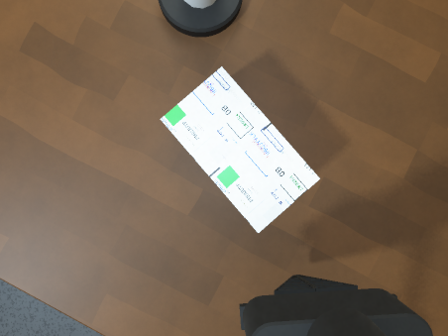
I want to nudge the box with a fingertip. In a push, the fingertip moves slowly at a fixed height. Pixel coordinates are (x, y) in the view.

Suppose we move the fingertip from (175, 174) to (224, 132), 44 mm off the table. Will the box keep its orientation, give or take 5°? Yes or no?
No
